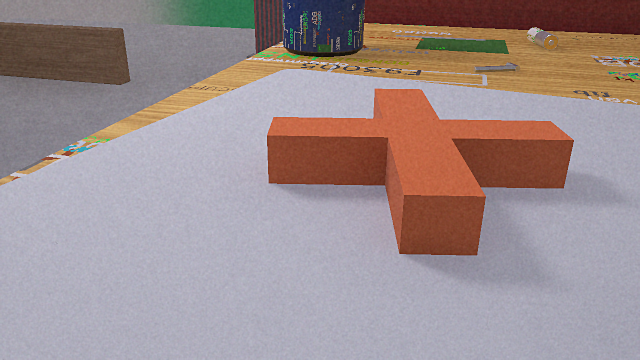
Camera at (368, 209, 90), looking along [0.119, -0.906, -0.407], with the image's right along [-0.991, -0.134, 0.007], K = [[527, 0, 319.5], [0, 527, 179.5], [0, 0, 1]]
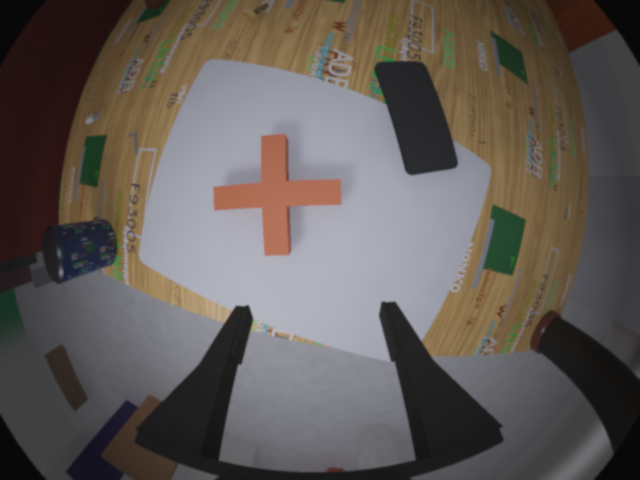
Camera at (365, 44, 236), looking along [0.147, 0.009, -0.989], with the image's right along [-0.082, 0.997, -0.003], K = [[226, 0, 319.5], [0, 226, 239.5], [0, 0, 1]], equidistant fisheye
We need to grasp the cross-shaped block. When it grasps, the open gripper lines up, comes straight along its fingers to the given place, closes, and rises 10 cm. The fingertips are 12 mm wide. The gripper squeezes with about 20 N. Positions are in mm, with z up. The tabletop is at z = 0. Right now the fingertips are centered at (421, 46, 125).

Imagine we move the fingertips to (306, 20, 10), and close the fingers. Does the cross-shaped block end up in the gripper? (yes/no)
no

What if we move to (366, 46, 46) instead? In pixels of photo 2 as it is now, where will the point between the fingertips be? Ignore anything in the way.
(322, 207)

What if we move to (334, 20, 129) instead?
(276, 139)
